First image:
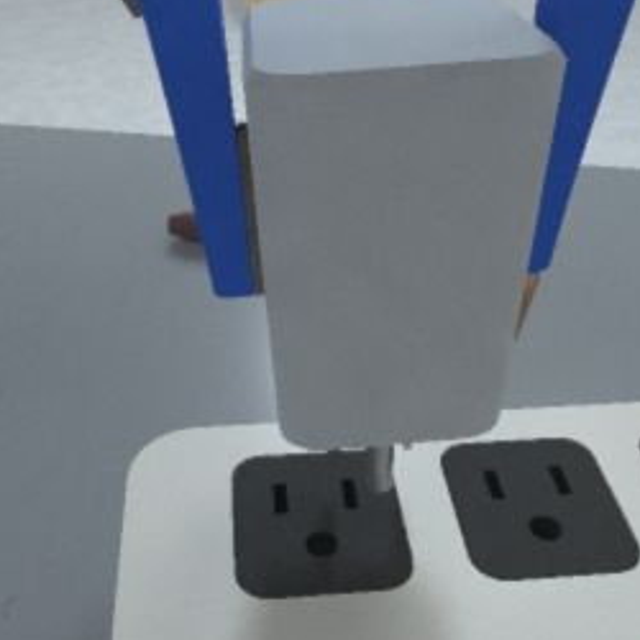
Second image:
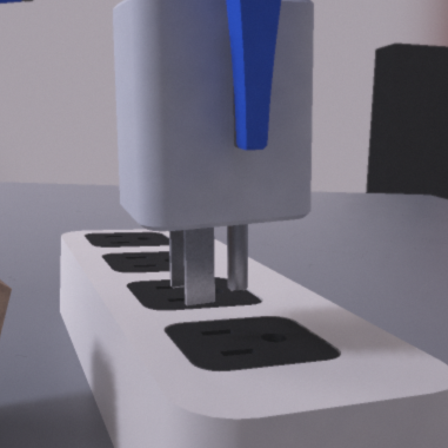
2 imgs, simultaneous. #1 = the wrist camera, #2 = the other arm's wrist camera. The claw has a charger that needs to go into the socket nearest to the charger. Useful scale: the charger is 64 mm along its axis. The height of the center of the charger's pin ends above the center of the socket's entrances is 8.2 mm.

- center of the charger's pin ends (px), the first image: [373, 461]
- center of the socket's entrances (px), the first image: [318, 517]
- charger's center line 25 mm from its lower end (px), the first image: [376, 336]
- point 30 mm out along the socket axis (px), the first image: [322, 386]
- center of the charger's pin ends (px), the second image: [213, 292]
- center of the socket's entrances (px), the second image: [249, 339]
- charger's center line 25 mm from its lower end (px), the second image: [212, 183]
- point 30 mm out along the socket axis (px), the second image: [256, 202]
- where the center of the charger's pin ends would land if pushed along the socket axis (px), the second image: [212, 327]
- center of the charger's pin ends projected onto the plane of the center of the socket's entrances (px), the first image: [369, 492]
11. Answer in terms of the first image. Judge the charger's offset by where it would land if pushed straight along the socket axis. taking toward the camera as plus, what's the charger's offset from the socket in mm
-7 mm
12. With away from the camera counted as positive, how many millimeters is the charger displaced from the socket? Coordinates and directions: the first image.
7 mm
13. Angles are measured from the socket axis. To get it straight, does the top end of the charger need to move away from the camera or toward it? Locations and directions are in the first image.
Toward
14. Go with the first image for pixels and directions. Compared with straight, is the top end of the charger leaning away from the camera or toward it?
Away
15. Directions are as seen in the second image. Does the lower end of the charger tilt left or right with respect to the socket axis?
right
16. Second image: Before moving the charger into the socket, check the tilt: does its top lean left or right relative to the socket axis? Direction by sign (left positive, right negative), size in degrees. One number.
+3
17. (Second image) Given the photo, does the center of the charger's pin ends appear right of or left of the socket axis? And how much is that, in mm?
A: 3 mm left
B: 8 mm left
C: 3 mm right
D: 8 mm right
B
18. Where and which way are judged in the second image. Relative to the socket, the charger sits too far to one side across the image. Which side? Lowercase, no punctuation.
left
